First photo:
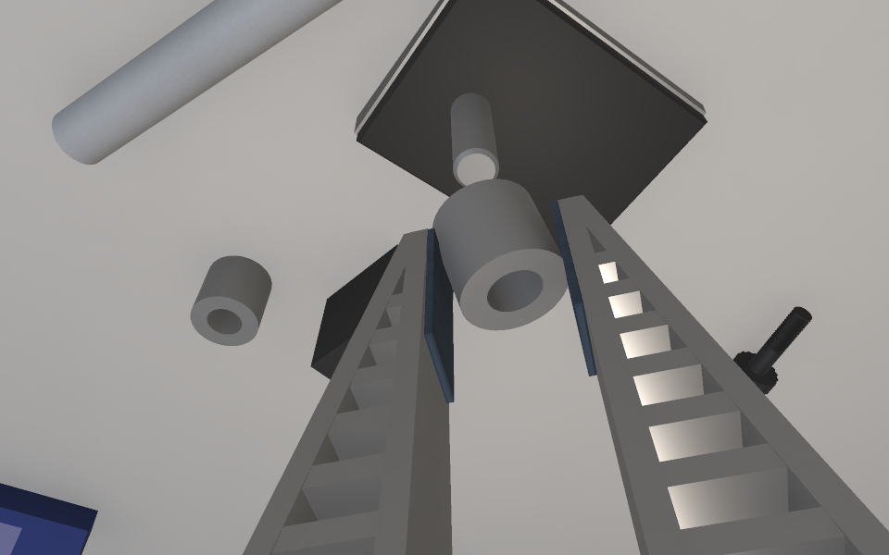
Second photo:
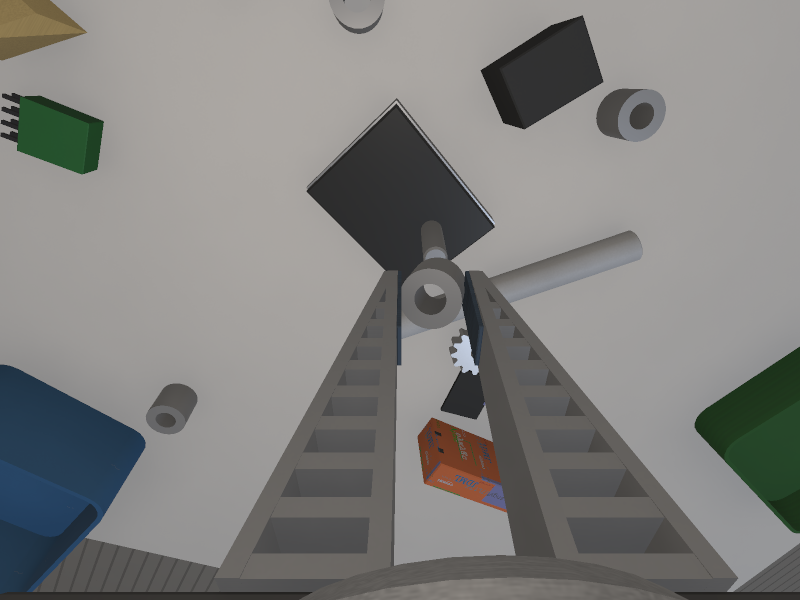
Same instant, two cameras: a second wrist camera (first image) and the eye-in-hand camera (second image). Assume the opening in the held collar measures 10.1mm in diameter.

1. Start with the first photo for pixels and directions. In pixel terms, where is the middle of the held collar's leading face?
[482, 220]

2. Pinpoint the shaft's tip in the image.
[476, 170]

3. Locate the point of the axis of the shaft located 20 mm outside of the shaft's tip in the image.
[480, 220]

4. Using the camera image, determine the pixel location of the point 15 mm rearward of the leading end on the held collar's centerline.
[508, 275]

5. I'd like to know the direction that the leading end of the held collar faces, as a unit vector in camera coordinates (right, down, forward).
[-0.26, -0.69, 0.67]

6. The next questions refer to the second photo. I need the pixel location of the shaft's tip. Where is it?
[435, 258]

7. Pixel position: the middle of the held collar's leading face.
[437, 284]

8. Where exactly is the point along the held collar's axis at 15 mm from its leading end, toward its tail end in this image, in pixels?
[431, 296]

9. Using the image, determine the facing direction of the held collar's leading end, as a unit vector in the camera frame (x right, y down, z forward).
[0.20, -0.28, 0.94]

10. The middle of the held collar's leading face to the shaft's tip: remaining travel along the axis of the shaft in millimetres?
21 mm

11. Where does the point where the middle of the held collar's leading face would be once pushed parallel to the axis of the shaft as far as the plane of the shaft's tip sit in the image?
[434, 259]

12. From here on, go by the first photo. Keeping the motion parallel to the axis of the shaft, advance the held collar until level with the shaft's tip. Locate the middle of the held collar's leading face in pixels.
[477, 168]

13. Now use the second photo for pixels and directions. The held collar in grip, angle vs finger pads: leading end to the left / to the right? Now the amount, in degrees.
right, 12°

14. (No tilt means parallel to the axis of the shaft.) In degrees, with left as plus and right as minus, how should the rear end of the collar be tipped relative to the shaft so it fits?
-9°

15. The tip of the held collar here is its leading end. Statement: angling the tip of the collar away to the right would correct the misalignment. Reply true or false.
false

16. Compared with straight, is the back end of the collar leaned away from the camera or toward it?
Toward the camera

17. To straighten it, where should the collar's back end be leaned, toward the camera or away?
It should be leaned away from the camera.

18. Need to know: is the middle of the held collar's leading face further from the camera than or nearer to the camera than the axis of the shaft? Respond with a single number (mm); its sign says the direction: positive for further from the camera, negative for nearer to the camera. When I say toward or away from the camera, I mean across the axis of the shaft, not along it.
0

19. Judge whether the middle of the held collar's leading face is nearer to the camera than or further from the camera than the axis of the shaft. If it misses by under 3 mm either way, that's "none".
none
